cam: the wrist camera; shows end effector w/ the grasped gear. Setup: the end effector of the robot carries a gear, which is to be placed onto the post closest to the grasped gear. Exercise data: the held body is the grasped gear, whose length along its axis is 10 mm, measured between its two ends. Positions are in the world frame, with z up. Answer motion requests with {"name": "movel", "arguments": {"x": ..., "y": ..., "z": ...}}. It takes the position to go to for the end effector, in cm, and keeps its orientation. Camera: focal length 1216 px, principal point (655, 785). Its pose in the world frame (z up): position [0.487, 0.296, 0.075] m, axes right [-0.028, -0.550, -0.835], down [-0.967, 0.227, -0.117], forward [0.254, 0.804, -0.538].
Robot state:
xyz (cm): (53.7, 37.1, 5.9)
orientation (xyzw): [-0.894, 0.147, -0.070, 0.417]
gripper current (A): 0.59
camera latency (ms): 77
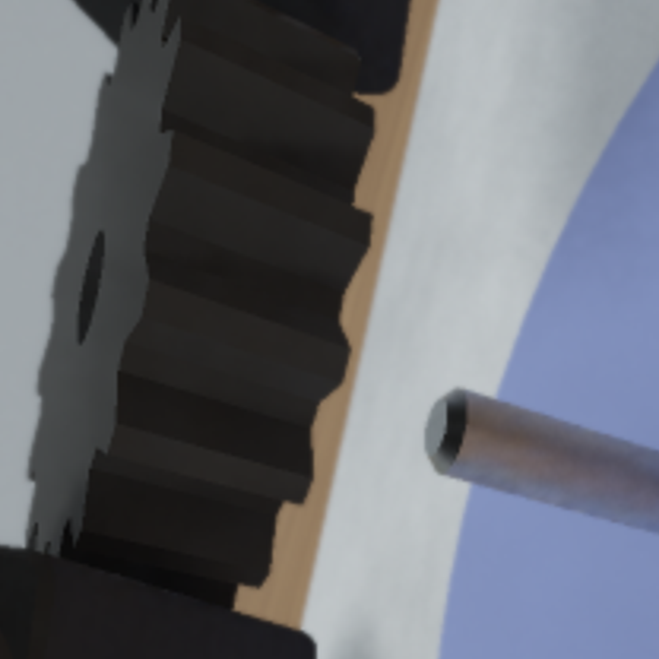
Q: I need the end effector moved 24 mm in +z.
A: {"name": "movel", "arguments": {"x": 53.7, "y": 37.1, "z": 8.3}}
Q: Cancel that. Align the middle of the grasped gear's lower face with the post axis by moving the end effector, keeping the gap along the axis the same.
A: {"name": "movel", "arguments": {"x": 53.6, "y": 37.2, "z": 5.9}}
